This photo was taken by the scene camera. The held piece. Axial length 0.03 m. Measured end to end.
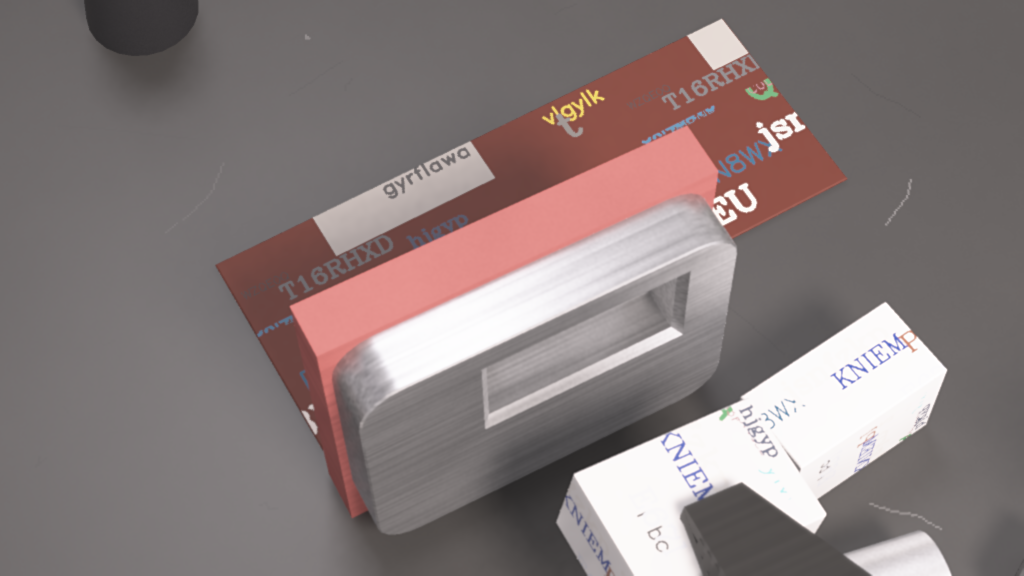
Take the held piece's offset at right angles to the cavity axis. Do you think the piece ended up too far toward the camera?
No
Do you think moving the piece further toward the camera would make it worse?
No
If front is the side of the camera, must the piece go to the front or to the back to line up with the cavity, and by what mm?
To the front, 1 mm.
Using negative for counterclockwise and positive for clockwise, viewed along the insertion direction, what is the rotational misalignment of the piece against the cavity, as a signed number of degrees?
+9.6°
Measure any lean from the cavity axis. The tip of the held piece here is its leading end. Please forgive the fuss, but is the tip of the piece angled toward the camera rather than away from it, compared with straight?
Yes
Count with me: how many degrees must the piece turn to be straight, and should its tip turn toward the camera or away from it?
1.6 degrees, away from the camera.
